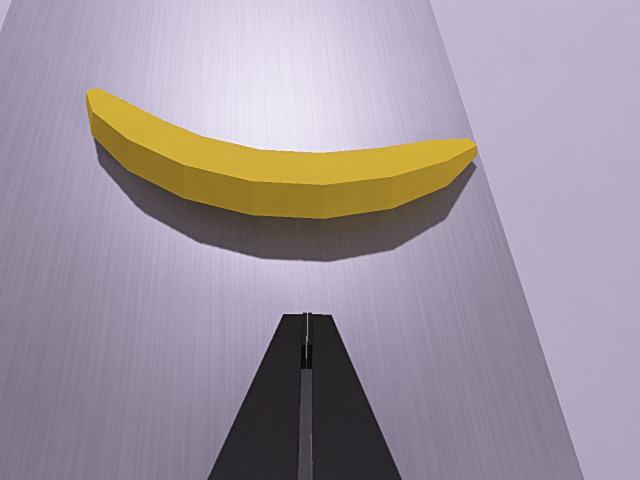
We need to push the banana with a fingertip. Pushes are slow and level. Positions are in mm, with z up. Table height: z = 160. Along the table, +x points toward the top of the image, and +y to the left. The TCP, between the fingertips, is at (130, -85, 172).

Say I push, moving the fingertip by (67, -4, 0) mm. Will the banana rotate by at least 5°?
Yes

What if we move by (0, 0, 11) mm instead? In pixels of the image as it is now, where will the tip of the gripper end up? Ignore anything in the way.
(307, 316)

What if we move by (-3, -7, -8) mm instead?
(324, 336)
